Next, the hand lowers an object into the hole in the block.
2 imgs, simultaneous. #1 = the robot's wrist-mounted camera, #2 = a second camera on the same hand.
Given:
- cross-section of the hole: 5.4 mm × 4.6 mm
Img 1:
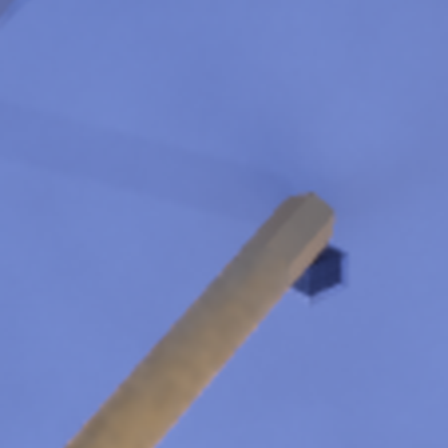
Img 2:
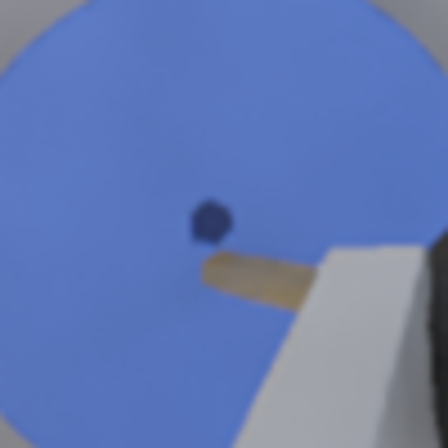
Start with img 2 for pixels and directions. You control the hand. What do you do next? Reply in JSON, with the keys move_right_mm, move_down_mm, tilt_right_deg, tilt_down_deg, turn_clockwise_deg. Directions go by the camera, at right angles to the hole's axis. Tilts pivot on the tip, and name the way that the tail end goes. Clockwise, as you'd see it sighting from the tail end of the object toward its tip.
{"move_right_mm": -1.0, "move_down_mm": -5.1, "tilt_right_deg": -20, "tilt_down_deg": 3, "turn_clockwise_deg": -6}
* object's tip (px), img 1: [310, 216]
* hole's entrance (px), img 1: [311, 270]
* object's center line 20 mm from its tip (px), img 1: [207, 334]
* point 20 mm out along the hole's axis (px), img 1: [307, 401]
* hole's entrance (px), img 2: [211, 224]
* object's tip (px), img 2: [219, 270]
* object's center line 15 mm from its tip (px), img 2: [263, 280]
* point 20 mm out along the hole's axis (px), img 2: [200, 246]
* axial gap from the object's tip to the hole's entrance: 0.8 mm
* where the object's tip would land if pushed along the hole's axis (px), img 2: [219, 269]
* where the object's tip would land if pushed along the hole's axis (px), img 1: [310, 211]
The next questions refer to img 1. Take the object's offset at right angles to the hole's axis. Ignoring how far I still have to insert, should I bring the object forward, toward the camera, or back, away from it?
I should bring it back.
